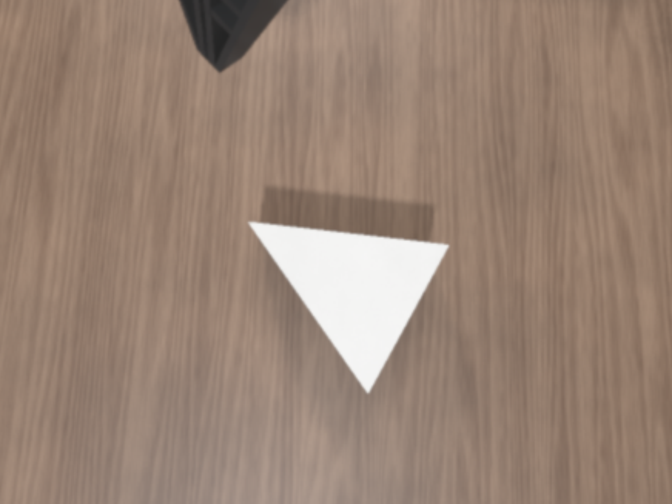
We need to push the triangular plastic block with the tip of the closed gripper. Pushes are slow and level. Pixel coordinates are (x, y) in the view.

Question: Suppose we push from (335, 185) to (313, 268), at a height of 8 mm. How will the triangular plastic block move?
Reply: It slides, and turns counterclockwise by about 15° (seen from above).

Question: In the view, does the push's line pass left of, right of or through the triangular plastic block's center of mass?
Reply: Left of it

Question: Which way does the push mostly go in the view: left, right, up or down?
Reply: down
